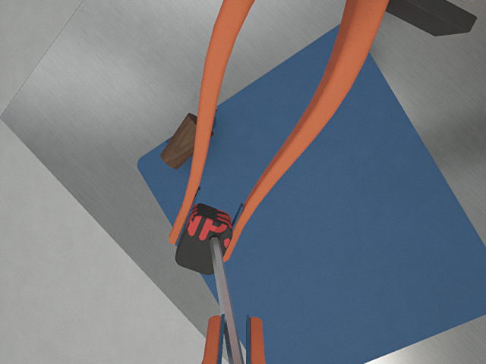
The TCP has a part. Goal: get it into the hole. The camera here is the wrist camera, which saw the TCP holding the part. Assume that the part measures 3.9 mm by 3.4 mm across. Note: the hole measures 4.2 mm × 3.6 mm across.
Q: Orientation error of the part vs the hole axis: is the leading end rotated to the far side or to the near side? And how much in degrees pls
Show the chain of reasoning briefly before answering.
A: If it were straight, the part would be seen about 23° from end-on
It's seen about 31° from end-on
Its rear end leans 31 - 23 = 8° to the far side, so its leading end points to the near side
Final answer: Near side, 8°
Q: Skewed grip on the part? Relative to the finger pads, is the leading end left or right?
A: Left
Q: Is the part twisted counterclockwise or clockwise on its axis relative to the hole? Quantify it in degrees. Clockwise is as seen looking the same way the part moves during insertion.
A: Counterclockwise, 22°
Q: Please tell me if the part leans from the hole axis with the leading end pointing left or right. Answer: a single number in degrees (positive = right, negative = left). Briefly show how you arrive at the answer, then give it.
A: Leading end at [214, 240]
50 mm back along its center line: [230, 332]
If it were straight, that would be at [216, 314]
The difference has a component of 14.0 px right
At about 3.66 px/mm, that's 14.0 / 3.66 = 3.8 mm
Its rear end leans asin(3.8 / 50) = 4° that way, so its leading end points left
Final answer: -4
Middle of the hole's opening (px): [214, 239]
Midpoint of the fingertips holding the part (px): [235, 321]
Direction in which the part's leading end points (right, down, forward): [-0.16, -0.38, 0.91]
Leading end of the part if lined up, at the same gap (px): [214, 240]
